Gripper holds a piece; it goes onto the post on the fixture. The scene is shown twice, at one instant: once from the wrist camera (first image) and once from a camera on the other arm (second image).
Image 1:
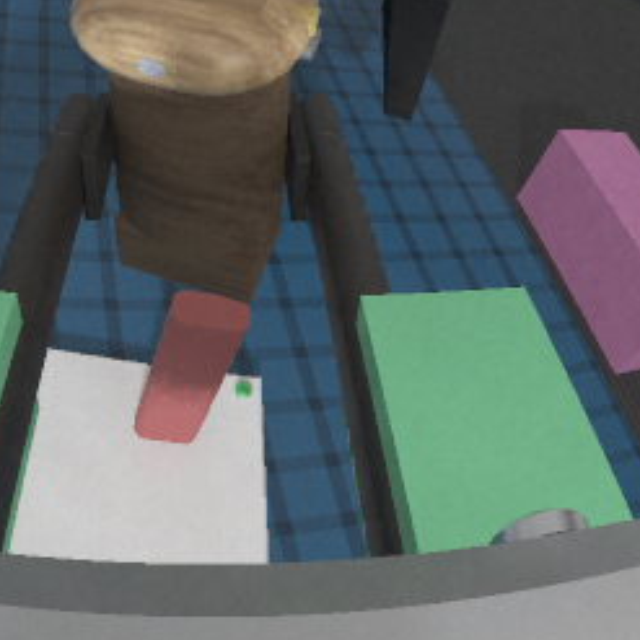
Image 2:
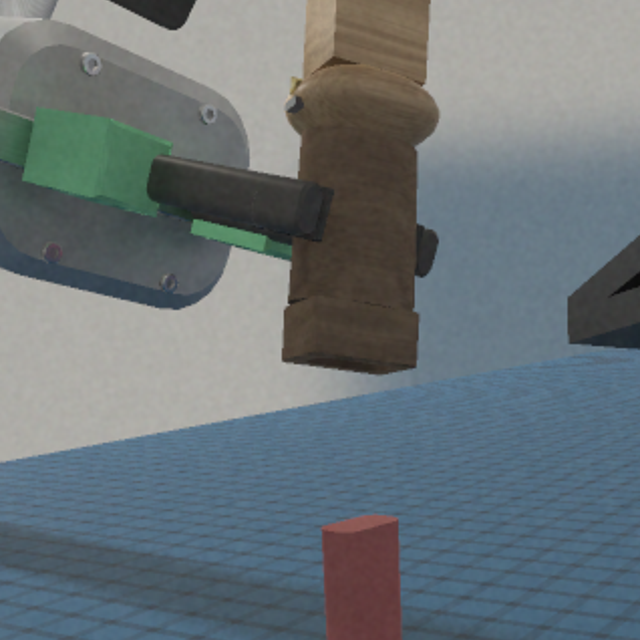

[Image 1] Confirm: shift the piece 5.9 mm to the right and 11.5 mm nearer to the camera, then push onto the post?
Not yet. That move goes the wrong way. Swing the piece's upper end 11.1° to the right and 8.0° further from the camera, pivoting on its leading end. Twist it 19.2° anticlockwise, as seen from its upper end. Shift the piece 5.9 mm to the right and 11.5 mm further from the camera. Then push it straight on.

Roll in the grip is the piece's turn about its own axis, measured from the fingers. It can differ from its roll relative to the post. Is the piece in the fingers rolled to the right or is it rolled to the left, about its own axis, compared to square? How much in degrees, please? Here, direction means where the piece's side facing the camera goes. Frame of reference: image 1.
left, 19.9°
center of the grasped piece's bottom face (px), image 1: [199, 249]
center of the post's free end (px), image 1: [211, 310]
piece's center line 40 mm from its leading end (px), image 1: [196, 65]
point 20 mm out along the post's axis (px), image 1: [235, 248]
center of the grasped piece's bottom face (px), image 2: [348, 364]
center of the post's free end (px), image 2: [360, 523]
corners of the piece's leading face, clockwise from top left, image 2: [279, 362], [313, 352], [418, 367], [380, 375]
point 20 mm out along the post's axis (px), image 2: [356, 419]
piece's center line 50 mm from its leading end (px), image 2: [362, 110]
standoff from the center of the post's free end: 29.2 mm
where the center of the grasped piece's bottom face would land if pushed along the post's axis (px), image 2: [354, 509]
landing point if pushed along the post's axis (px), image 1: [167, 343]
